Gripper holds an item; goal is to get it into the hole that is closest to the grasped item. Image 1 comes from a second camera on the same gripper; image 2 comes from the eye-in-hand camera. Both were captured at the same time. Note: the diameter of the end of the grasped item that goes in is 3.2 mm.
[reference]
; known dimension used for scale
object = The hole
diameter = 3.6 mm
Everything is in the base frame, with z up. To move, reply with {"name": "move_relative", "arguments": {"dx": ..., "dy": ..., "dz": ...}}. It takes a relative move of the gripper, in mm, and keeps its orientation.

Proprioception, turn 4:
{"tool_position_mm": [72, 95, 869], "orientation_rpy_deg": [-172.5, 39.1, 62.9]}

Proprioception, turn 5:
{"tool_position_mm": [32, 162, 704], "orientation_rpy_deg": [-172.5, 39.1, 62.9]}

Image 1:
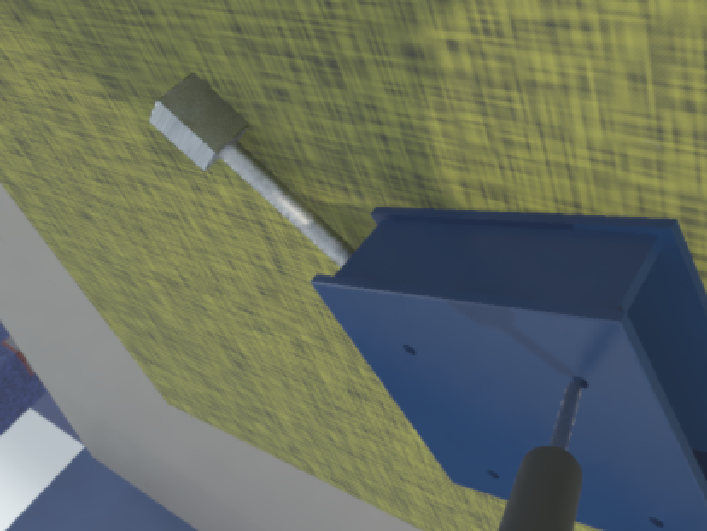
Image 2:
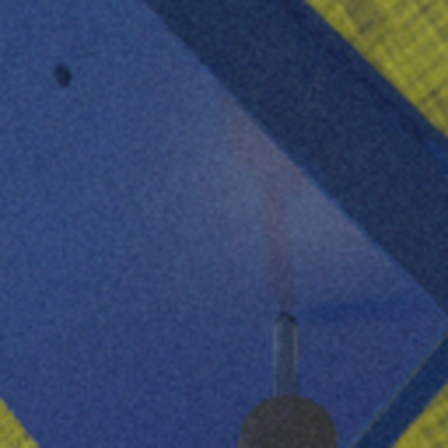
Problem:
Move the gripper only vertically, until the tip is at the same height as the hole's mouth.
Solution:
{"name": "move_relative", "arguments": {"dx": 0, "dy": 0, "dz": -1}}
